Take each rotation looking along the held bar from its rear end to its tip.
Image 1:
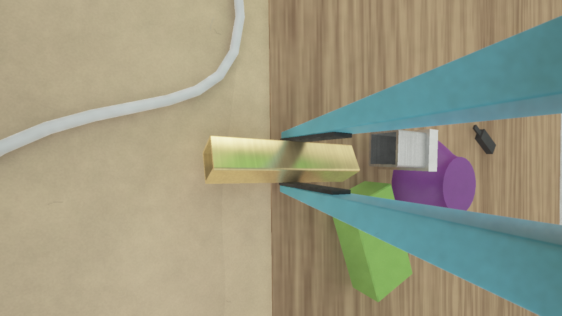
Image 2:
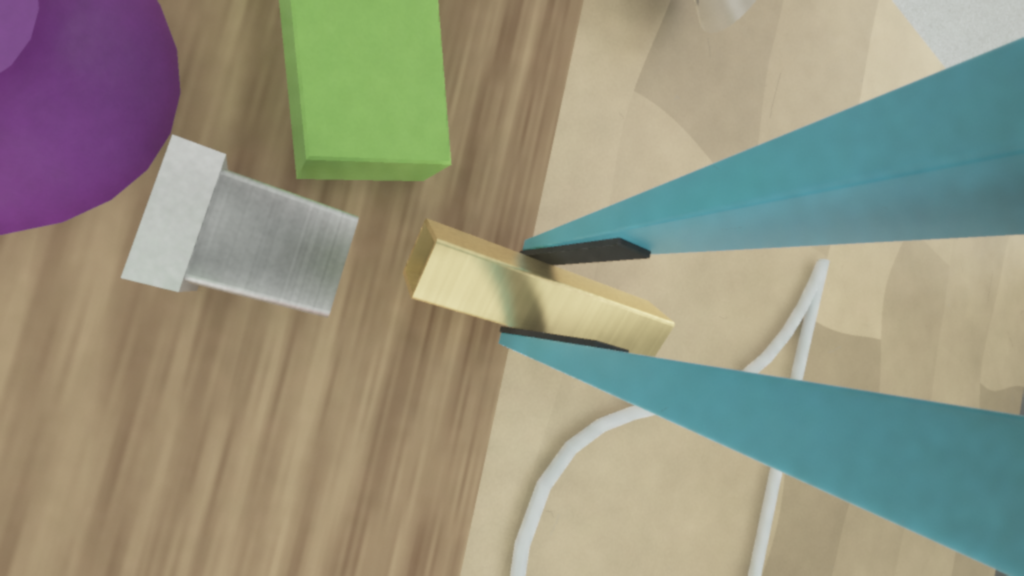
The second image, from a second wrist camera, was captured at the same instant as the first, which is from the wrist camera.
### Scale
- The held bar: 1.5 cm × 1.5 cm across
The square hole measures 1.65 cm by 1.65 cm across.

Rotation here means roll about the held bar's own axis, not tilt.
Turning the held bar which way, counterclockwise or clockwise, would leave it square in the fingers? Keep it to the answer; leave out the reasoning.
Clockwise
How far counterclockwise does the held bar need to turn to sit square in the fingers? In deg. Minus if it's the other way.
-26.9
